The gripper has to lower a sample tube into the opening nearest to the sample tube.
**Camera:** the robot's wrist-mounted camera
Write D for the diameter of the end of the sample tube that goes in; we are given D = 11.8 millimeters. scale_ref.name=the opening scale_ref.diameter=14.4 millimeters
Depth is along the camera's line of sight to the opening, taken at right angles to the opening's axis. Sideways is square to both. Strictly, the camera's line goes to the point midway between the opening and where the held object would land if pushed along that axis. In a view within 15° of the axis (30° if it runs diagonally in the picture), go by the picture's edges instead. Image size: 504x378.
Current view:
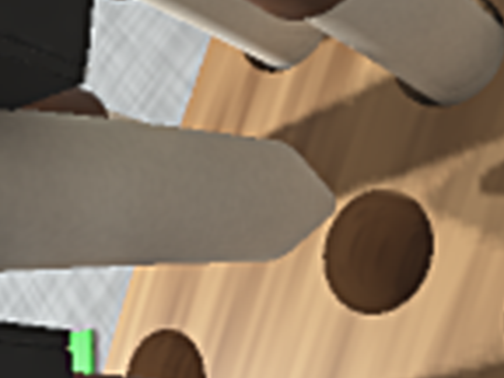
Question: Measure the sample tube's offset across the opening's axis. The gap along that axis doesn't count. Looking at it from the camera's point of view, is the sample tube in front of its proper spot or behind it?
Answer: behind

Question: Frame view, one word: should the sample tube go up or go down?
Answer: down

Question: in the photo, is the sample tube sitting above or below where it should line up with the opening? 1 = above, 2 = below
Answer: 1

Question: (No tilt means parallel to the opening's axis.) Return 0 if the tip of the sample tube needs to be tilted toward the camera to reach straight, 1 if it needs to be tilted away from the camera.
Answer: 0

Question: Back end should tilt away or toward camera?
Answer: away

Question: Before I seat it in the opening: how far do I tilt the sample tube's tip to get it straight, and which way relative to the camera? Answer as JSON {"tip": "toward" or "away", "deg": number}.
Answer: {"tip": "toward", "deg": 4}

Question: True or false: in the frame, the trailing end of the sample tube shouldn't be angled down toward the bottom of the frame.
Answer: True

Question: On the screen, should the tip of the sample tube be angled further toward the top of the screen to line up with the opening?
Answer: No

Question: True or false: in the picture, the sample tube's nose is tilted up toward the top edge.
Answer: True
